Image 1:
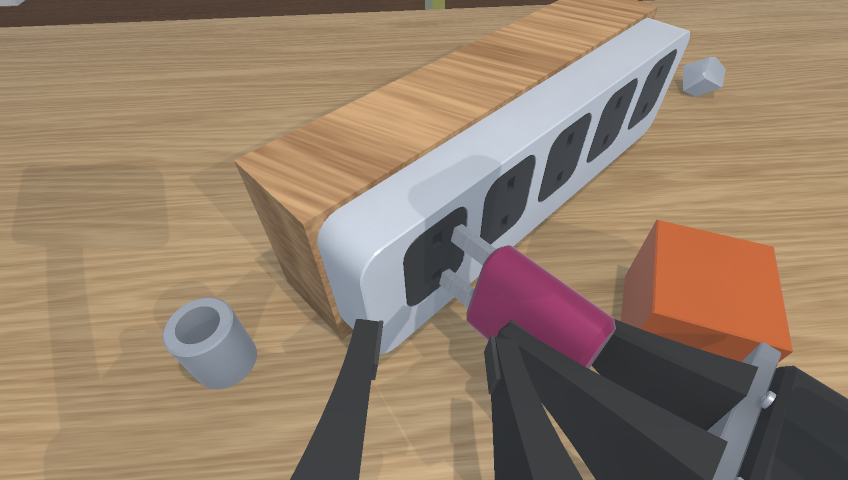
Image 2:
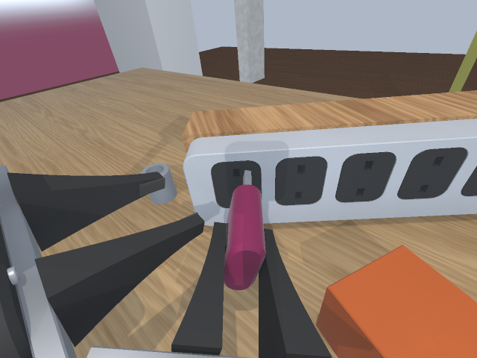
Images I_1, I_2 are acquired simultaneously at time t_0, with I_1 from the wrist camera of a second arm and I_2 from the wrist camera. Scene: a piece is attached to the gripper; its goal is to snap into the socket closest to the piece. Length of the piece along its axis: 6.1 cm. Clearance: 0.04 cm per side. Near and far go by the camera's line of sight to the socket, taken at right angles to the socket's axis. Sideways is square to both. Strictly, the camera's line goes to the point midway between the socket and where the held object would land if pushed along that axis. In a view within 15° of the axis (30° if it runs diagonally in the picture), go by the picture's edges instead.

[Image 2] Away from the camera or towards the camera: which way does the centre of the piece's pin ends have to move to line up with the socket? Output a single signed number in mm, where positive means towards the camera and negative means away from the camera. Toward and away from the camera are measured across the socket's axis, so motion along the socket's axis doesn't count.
-1
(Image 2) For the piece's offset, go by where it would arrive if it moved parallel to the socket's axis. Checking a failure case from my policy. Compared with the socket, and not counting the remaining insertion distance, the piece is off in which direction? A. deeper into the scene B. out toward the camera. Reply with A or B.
B
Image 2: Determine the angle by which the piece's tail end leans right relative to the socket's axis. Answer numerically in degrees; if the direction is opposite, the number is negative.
-1
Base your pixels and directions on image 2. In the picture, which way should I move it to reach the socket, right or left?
left
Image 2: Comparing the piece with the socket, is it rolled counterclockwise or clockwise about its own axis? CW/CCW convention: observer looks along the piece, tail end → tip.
Clockwise
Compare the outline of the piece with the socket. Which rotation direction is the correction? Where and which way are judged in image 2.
Counterclockwise
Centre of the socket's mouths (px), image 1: (437, 259)
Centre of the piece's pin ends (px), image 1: (449, 254)
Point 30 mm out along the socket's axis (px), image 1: (498, 307)
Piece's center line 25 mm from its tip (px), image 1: (499, 294)
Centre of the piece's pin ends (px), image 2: (243, 187)
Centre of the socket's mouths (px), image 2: (237, 186)
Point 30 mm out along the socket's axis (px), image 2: (236, 219)
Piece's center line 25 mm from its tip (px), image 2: (243, 214)
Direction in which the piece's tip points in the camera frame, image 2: [0.03, -0.60, 0.80]
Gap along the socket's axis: 2 mm
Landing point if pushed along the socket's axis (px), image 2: (243, 185)
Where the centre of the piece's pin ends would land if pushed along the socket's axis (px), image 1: (445, 251)
